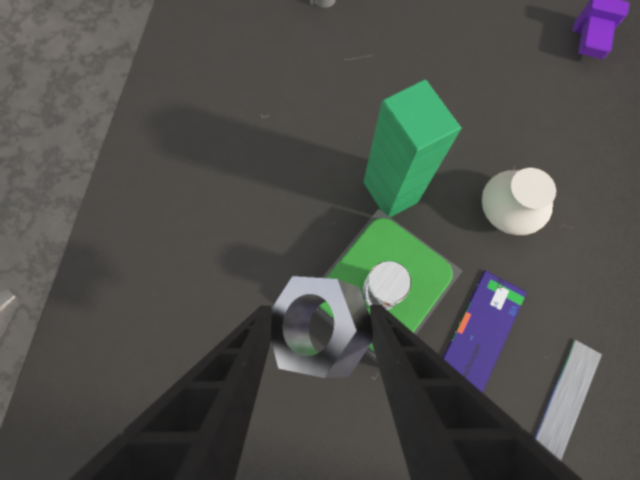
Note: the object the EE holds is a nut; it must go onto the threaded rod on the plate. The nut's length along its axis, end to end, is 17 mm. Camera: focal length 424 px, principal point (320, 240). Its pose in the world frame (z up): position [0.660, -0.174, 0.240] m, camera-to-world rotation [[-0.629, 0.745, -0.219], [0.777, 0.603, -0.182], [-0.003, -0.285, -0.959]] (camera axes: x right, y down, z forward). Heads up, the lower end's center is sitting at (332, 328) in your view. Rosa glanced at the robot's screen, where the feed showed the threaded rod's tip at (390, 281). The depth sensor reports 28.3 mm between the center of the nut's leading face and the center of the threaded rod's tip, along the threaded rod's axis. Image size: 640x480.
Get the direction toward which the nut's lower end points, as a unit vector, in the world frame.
[-0.32, 0.40, -0.86]
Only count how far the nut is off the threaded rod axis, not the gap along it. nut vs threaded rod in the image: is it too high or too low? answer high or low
low
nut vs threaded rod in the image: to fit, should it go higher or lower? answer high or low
high
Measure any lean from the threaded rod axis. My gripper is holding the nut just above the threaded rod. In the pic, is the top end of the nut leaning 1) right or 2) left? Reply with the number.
2
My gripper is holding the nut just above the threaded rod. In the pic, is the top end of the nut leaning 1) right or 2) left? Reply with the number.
2
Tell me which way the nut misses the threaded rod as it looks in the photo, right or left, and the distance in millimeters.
Left, 27.1 millimeters
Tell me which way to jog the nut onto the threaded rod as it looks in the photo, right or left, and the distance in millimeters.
Right, 27.1 millimeters
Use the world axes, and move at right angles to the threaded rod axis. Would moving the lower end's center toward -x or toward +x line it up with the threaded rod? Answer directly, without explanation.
-x
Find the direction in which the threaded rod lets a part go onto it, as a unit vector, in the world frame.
[0.00, 0.00, -1.00]
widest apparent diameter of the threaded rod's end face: 41 px
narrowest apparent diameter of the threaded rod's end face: 38 px
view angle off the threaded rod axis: 14 deg
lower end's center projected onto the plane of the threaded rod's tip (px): (330, 333)
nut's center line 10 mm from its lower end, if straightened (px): (332, 325)
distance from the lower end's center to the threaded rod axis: 35.7 mm
